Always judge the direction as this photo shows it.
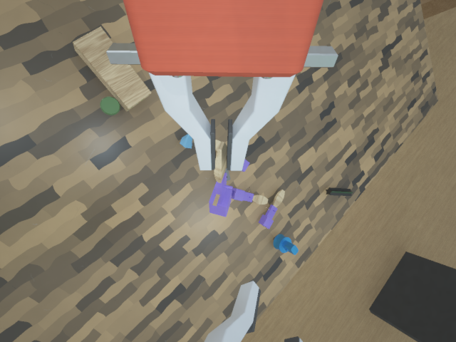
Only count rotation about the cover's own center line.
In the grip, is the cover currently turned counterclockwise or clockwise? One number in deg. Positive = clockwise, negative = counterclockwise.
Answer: 16
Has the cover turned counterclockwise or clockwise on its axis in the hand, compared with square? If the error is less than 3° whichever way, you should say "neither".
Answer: clockwise
